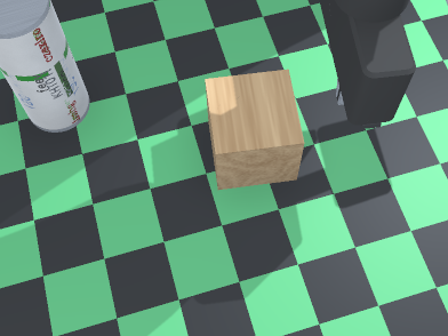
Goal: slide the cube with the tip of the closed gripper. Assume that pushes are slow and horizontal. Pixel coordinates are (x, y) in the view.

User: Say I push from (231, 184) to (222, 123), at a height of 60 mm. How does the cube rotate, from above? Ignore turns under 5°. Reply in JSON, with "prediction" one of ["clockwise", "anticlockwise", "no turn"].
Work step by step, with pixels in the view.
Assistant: In the view, it goes mostly up.
The center of mass is at (252, 131). Projected to the push's height, it's at (253, 113).
The push's line passes left of the center of mass.
Pushing up, left of the center of mass, turns it clockwise.
Answer: {"prediction": "clockwise"}
